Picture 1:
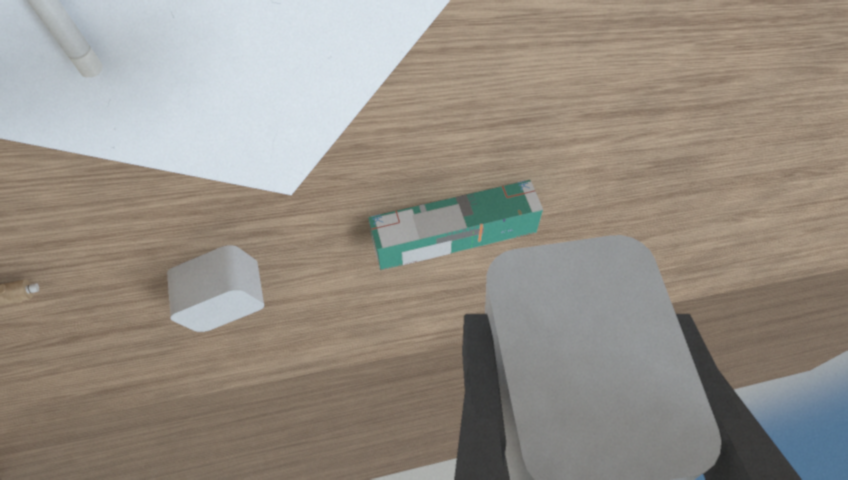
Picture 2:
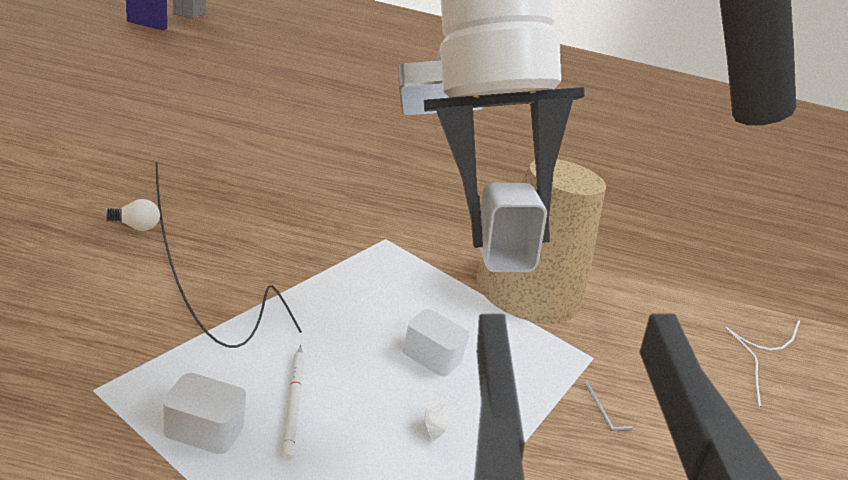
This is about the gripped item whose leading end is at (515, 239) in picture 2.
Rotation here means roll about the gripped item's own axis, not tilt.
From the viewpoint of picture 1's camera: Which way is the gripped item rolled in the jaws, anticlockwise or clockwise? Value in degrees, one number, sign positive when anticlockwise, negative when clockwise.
7
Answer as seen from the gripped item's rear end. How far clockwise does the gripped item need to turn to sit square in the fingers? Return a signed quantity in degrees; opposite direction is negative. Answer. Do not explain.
7
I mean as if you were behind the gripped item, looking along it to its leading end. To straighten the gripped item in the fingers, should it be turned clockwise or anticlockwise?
clockwise
